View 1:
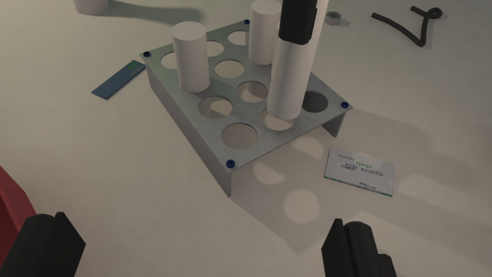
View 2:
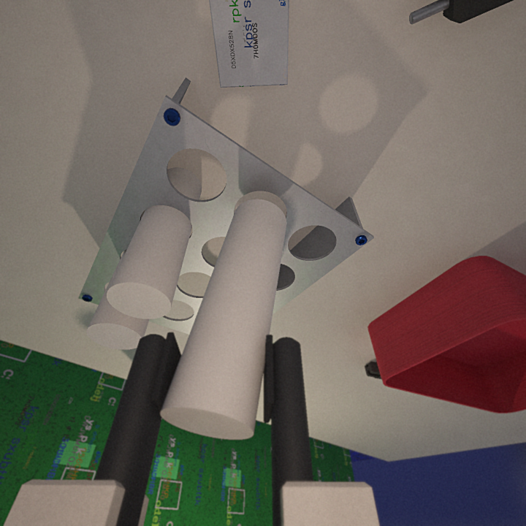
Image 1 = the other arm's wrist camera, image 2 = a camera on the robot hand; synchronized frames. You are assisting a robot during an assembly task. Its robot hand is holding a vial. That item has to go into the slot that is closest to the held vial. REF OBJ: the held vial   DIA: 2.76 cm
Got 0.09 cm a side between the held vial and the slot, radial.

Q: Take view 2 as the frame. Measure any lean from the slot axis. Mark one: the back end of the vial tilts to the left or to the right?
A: left
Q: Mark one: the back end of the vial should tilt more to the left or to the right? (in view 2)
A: right
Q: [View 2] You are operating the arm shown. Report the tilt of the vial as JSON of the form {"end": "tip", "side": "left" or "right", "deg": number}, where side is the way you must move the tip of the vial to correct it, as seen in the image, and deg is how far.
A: {"end": "tip", "side": "left", "deg": 9}
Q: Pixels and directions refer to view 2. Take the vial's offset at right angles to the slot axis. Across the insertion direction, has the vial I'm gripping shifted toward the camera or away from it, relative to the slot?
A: It has shifted toward the camera.
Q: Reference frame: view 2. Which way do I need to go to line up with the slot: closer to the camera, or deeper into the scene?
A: Deeper into the scene.
